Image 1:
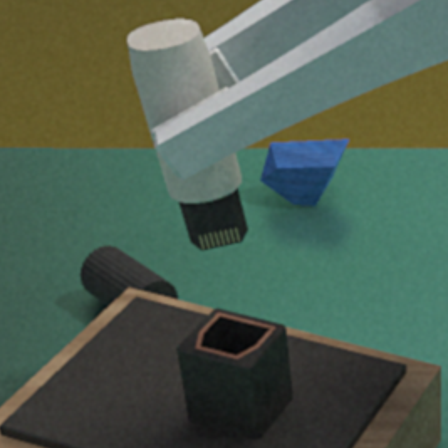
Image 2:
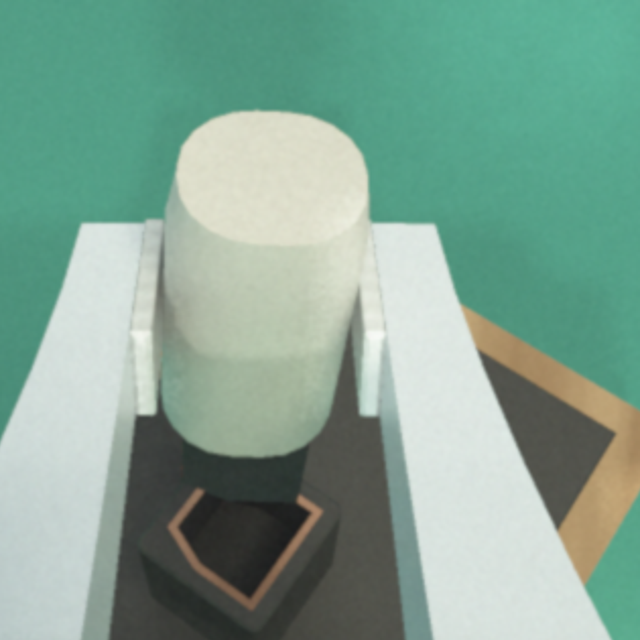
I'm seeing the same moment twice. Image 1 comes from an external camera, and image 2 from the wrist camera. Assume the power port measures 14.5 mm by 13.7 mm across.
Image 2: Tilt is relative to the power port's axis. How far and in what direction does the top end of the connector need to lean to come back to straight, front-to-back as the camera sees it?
7° toward the camera
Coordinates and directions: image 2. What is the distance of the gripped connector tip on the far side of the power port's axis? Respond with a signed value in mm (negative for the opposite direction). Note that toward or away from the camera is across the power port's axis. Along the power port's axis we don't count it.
-0.2
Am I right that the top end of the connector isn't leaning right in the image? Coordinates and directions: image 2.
No
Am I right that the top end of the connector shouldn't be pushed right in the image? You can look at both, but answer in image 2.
Yes
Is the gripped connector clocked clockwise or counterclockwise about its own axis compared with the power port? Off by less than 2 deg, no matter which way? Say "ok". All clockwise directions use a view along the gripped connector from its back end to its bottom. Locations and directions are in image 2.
counterclockwise
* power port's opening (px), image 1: [231, 336]
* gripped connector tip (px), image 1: [219, 234]
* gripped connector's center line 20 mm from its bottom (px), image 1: [197, 155]
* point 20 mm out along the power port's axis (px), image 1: [222, 267]
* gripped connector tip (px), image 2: [239, 446]
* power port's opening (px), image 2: [240, 526]
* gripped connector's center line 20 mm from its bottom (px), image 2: [251, 351]
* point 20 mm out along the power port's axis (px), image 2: [238, 473]
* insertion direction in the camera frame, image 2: [0.01, 0.52, 0.85]
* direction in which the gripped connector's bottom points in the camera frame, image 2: [-0.06, 0.62, 0.78]
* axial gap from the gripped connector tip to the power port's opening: 29.0 mm
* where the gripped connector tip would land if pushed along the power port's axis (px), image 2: [241, 527]
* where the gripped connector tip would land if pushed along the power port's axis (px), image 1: [232, 335]
